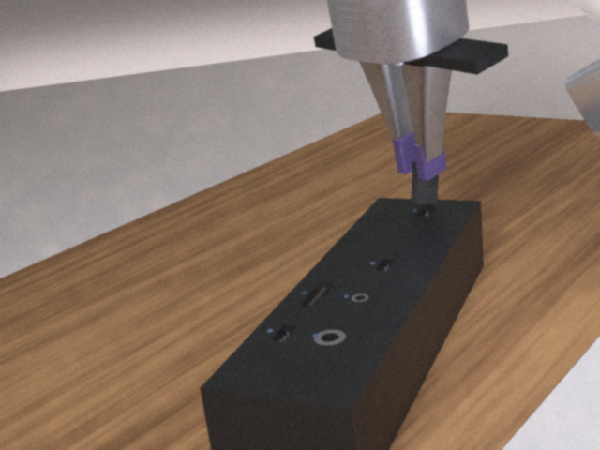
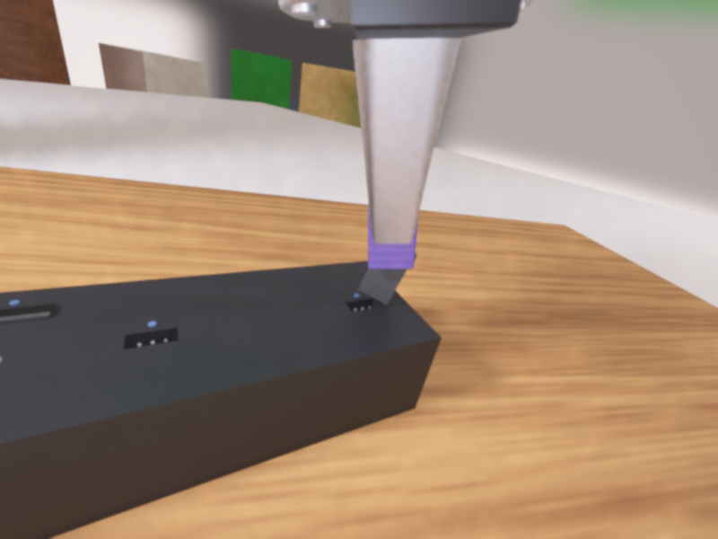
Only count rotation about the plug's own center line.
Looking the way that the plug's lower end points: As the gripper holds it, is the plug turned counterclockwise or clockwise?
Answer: clockwise

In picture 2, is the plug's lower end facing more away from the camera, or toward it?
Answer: away

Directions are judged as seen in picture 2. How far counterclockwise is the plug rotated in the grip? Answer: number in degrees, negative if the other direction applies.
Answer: -16

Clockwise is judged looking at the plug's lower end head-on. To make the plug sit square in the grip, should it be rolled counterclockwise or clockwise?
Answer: clockwise

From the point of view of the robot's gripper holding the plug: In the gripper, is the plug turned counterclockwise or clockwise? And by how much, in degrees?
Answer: clockwise, 16 degrees
